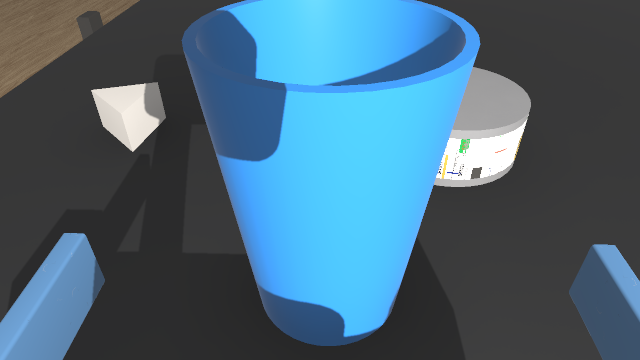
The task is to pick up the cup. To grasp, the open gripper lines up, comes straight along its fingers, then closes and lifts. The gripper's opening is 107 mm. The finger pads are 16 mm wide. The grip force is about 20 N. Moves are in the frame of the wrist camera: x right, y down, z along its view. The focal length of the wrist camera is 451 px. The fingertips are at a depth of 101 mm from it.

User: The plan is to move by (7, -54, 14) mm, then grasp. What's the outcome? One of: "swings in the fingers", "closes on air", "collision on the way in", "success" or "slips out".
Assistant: success
